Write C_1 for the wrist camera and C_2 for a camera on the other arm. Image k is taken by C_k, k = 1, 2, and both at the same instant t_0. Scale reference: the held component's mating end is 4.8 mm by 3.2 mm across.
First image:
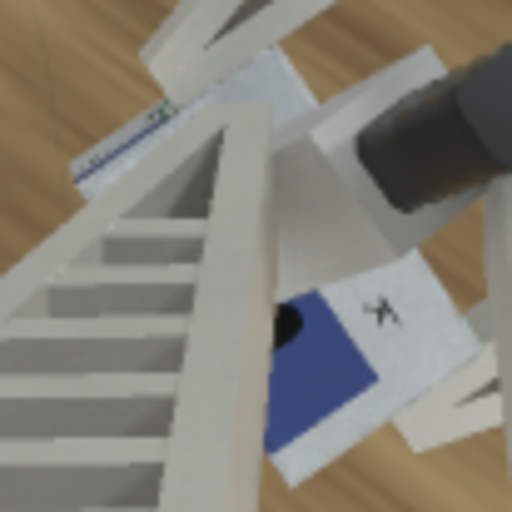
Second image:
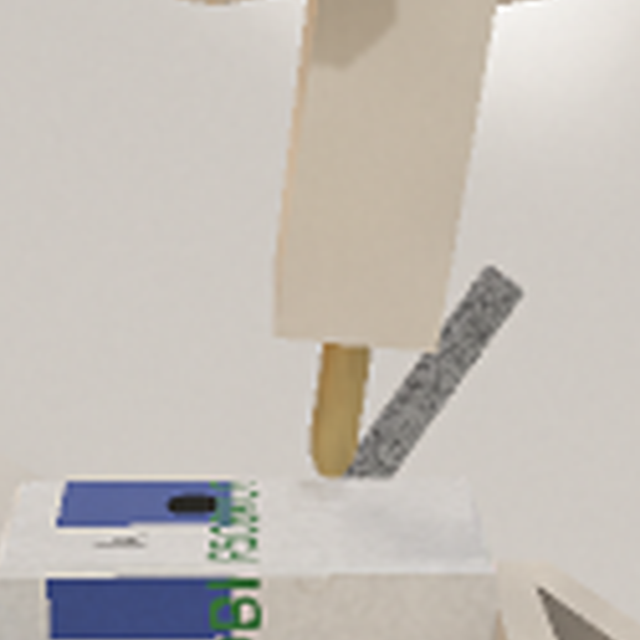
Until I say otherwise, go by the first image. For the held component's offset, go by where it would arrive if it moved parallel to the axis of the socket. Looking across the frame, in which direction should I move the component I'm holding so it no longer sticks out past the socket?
To the right.

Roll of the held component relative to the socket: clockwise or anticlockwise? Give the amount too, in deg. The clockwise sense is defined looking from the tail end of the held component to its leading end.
0 deg

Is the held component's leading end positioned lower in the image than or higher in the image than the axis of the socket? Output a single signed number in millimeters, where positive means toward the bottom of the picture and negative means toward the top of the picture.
-8.3

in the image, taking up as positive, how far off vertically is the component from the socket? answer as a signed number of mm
+8.3 mm

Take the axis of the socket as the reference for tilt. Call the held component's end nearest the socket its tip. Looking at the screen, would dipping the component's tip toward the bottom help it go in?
No

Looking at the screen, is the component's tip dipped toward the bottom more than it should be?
Yes

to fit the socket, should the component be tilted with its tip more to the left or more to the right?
right

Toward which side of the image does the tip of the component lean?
Left
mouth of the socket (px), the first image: (274, 328)
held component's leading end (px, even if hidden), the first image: (223, 238)
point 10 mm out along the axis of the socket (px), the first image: (289, 350)
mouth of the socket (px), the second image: (192, 504)
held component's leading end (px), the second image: (329, 465)
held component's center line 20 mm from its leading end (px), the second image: (368, 205)
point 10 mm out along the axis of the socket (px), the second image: (189, 363)
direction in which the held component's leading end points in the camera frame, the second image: [-0.10, 0.78, 0.62]
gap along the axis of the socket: 2.9 mm
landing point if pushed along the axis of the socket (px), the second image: (329, 506)
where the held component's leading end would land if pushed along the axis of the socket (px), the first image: (219, 233)

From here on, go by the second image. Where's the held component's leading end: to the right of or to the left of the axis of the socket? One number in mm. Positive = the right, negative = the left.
9.5

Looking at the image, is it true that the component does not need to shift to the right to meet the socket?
Yes

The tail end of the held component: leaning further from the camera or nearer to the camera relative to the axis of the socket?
nearer
